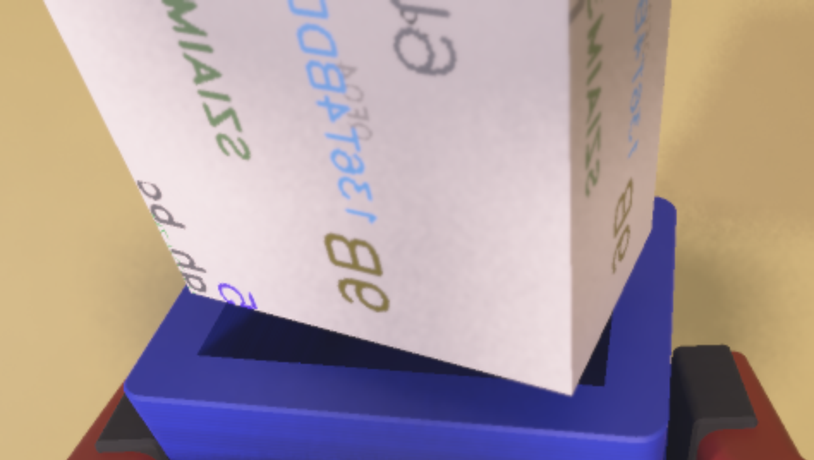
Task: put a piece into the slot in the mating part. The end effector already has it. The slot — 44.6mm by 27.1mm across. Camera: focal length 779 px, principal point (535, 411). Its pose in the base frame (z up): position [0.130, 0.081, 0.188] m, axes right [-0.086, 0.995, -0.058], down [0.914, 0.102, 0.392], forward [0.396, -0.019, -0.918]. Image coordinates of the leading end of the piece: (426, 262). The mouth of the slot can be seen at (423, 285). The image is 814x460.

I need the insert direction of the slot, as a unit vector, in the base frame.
[0.88, 0.09, -0.46]

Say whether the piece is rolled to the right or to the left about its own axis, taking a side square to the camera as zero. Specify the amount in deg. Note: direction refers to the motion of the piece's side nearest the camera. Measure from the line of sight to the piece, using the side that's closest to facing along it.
Left, 33.7°

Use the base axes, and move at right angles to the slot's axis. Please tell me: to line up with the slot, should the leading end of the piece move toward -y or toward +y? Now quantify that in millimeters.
-y, 1 mm

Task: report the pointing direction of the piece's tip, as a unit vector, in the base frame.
[0.88, 0.09, -0.46]

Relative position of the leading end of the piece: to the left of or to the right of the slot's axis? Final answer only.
Right

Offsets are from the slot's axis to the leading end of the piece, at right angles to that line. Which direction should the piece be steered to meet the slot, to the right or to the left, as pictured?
It should be steered to the left.

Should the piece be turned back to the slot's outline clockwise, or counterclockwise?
counterclockwise

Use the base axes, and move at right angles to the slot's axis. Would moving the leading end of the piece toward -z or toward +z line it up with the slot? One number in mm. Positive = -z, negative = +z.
2

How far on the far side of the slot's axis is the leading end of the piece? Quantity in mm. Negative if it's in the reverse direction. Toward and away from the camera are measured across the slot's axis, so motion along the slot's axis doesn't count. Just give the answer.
-2

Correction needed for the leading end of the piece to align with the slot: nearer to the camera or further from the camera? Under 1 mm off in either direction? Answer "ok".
Further

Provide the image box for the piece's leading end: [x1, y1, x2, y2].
[191, 163, 651, 396]

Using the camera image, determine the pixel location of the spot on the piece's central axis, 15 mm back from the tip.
(402, 138)

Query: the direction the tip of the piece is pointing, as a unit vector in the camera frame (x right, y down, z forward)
[0.04, 0.64, 0.77]

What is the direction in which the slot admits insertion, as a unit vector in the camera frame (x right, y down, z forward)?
[0.04, 0.64, 0.77]

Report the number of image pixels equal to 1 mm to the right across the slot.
8.6

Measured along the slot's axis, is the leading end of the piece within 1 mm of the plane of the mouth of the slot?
No

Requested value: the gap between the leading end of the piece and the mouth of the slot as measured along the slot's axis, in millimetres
5 mm

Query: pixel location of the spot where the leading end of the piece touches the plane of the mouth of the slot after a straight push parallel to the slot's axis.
(432, 296)

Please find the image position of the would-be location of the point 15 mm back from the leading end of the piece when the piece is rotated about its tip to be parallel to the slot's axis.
(402, 138)

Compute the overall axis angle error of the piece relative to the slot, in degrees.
0.0°
